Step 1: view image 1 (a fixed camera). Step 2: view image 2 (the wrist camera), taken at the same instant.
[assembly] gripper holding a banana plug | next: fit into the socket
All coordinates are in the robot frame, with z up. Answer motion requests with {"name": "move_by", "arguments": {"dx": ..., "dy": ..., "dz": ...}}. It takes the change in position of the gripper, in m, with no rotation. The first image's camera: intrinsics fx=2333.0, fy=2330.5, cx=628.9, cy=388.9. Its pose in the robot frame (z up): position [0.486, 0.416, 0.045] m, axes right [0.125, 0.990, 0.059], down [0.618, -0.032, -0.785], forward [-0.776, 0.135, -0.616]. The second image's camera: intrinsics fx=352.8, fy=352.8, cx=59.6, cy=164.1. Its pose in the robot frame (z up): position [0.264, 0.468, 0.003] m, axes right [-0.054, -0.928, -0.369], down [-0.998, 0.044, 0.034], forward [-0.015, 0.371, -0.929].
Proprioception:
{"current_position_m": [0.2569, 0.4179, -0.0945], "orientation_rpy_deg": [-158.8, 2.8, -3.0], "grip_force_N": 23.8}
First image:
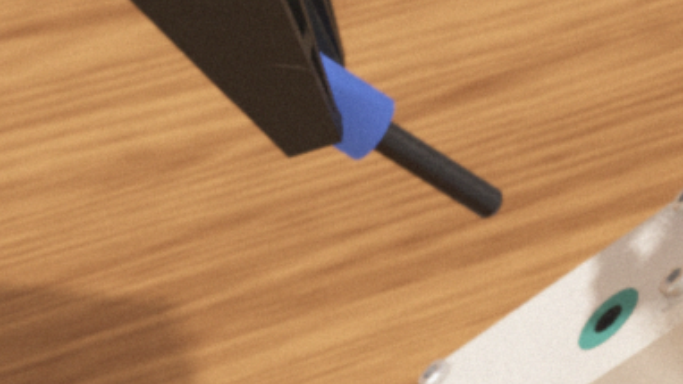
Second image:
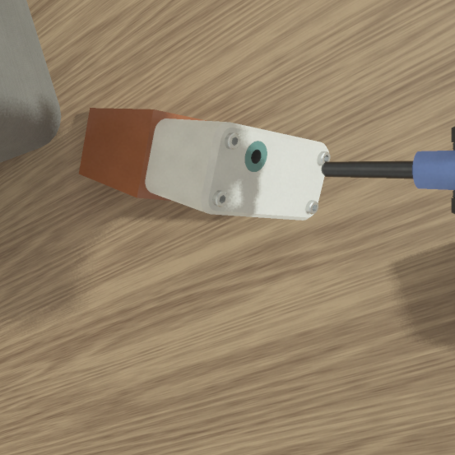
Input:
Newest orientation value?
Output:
[-158.8, 2.8, -3.0]

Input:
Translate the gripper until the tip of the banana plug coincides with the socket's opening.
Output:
{"name": "move_by", "arguments": {"dx": 0.0039, "dy": 0.0137, "dz": -0.0141}}
